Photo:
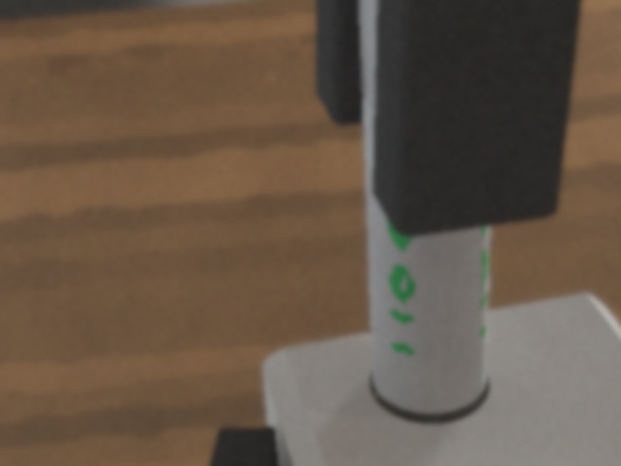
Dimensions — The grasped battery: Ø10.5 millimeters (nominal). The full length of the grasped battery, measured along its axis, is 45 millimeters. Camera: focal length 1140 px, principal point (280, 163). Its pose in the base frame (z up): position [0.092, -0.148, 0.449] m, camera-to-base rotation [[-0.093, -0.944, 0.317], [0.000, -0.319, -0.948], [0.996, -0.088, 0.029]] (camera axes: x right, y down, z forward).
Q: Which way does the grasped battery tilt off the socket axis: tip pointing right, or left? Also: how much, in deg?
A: right, 1 deg
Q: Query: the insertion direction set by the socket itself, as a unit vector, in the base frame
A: [-0.66, -0.75, -0.01]
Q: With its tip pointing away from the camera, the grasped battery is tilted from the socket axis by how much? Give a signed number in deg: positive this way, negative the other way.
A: -2
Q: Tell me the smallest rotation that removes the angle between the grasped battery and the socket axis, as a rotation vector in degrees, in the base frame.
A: [0, 0, 2]
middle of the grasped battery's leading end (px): (429, 379)
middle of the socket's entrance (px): (429, 382)
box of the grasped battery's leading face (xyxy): [375, 346, 483, 415]
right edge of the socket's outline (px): (489, 385)
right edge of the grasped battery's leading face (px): (483, 380)
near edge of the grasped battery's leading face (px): (428, 415)
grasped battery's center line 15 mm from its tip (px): (428, 242)
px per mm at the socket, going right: 10.8
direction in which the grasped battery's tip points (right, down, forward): [0.07, 0.88, 0.46]
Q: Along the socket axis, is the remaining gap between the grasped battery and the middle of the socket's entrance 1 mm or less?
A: yes
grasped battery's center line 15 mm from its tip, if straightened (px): (431, 246)
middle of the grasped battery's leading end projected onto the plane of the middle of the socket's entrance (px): (429, 382)
